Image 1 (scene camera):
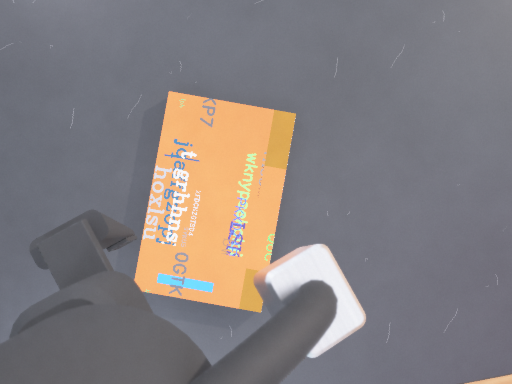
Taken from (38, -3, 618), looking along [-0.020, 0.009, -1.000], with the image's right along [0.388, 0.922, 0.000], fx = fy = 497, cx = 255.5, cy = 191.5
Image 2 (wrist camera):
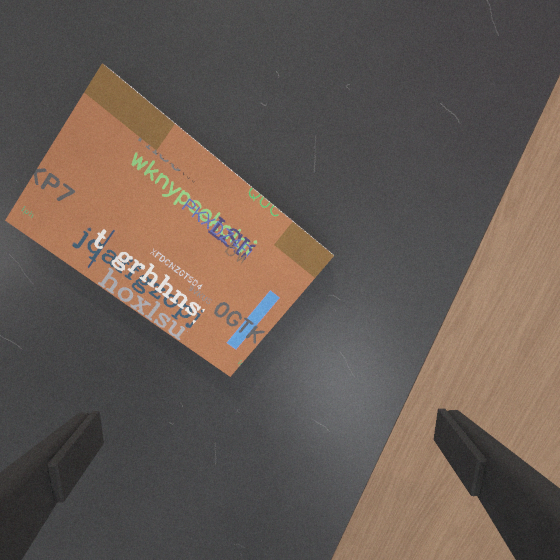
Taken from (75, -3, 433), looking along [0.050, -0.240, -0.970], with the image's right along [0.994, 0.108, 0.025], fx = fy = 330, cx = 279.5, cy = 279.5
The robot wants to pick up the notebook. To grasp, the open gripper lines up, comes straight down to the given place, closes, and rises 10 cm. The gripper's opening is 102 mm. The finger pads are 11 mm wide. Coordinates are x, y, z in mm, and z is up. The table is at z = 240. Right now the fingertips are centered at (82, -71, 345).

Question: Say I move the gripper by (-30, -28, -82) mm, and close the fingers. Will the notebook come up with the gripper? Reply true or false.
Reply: false

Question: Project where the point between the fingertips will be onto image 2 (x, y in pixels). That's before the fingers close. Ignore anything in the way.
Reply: (213, 366)

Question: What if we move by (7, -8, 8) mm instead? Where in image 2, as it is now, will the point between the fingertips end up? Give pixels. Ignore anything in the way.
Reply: (293, 470)

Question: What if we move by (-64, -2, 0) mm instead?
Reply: (58, 414)

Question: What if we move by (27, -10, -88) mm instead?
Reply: (316, 340)

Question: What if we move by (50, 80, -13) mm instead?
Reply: (466, 176)
